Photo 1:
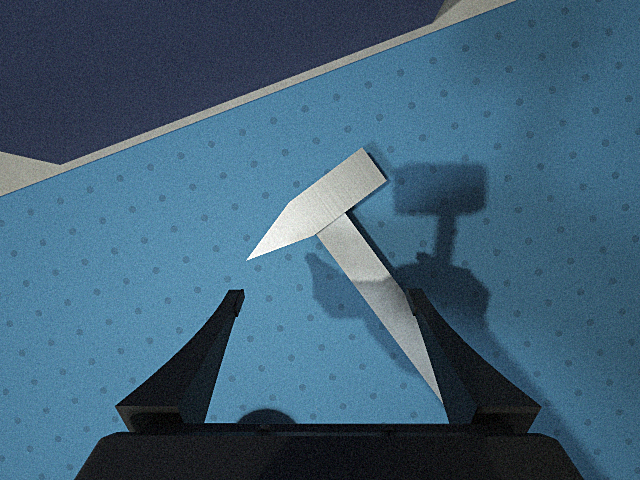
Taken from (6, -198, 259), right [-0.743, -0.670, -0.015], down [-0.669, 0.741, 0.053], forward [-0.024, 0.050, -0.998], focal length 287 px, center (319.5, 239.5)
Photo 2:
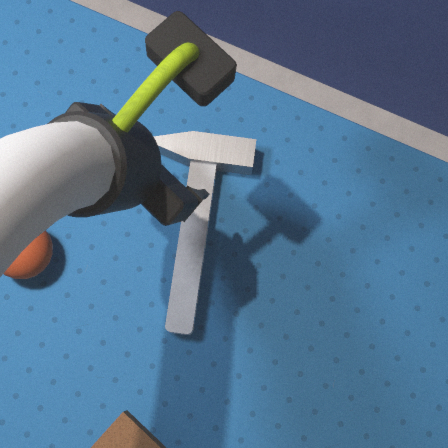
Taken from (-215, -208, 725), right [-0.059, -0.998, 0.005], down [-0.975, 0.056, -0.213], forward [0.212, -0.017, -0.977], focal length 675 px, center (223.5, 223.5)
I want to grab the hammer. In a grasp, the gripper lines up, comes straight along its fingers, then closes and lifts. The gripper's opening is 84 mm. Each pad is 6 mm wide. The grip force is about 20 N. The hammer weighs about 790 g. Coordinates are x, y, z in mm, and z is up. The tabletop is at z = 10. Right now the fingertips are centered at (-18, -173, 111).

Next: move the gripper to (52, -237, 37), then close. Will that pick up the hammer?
No.
